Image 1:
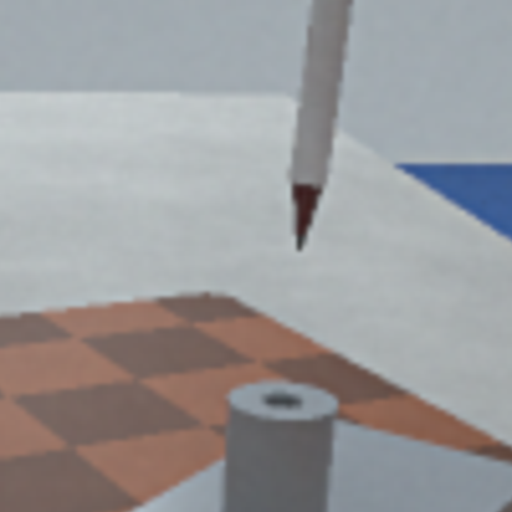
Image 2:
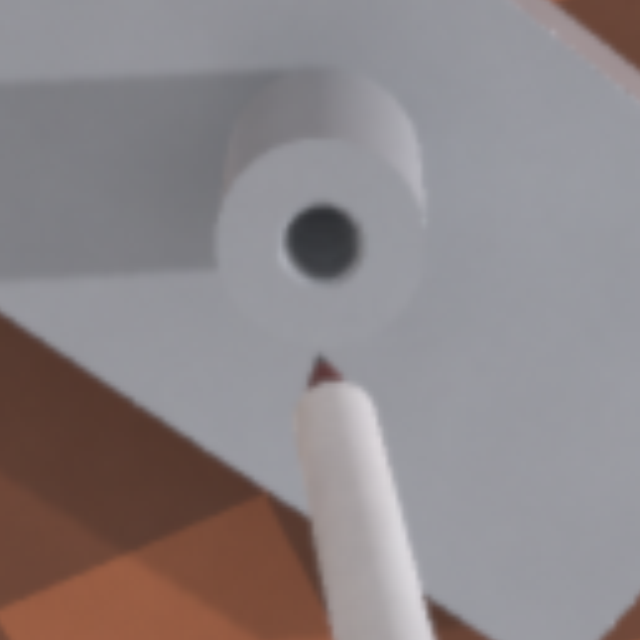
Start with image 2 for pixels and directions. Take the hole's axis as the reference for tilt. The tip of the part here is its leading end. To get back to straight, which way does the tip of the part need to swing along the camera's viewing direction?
Away from the camera
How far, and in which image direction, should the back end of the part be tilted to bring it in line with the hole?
6° to the left
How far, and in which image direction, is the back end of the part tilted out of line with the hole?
6° to the right
